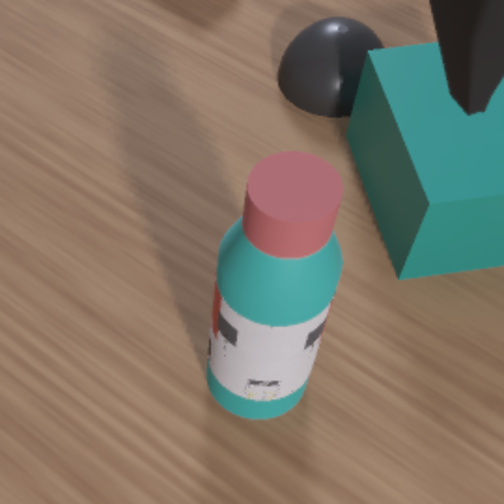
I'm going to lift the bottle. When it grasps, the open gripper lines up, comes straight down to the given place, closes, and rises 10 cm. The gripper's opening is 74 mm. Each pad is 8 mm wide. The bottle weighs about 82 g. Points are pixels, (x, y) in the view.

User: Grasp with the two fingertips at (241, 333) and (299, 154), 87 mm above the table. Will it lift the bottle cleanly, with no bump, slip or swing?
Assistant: Yes
